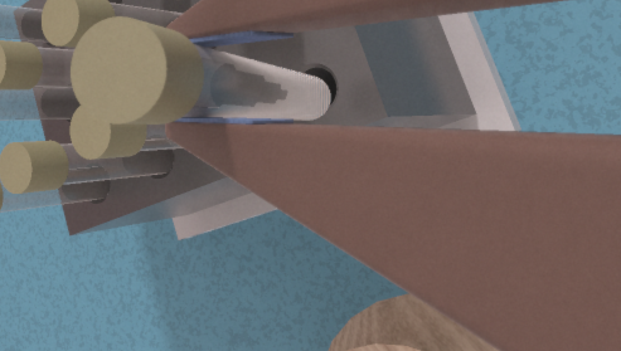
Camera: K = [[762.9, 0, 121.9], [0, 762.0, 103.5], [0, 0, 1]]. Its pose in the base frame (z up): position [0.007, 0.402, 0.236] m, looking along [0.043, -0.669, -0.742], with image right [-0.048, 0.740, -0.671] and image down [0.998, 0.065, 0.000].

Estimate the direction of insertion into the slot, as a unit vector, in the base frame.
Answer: [0.00, 0.00, -1.00]

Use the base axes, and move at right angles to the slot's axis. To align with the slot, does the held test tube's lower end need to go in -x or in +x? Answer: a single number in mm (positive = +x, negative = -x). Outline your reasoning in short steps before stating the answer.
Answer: Move down in the image ≈ -2.3 mm, along [1.00, 0.04, 0.00]
Move away from the camera ≈ 6.8 mm, along [0.04, -1.00, 0.00]
x: -2.3 × 1.0 + 6.8 × 0.04 = -2.0 mm
Final answer: -2.0

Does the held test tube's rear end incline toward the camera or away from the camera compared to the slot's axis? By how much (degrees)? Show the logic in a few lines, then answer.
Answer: If it were straight, the held test tube would be seen about 28° from end-on
It's seen about 13° from end-on
Its rear end leans 28 - 13 = 15° toward the camera, so its leading end points away from the camera
Final answer: toward, 15°

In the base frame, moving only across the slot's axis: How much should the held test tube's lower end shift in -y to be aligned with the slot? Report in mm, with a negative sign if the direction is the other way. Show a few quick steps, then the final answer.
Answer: Move down in the image ≈ -2.3 mm, along [1.00, 0.04, 0.00]
Move away from the camera ≈ 6.8 mm, along [0.04, -1.00, 0.00]
y: -2.3 × 0.04 + 6.8 × -1.0 = -6.9 mm
Final answer: 6.9

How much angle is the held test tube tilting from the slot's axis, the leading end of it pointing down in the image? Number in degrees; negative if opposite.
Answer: 2

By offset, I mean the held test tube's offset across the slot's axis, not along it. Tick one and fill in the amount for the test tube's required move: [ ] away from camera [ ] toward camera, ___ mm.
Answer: Away from camera, 6.8 mm

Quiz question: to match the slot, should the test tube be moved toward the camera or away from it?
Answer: Away from it

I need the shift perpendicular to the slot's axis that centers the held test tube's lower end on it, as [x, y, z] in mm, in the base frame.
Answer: [-2.0, -6.9, 0.0]

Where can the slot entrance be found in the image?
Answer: (314, 89)

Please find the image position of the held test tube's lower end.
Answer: (308, 98)

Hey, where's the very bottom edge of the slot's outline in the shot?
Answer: (313, 111)

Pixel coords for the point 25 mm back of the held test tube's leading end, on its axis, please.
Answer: (282, 94)

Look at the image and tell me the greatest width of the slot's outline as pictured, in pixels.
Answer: 44 px

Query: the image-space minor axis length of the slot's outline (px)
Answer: 40 px

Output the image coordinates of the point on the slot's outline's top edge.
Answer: (314, 67)

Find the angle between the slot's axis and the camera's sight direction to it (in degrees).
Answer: 28°

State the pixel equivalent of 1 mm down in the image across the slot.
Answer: 3.7

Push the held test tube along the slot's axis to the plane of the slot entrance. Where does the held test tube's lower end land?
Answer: (337, 98)

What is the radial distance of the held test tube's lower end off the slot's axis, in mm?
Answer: 7.2 mm
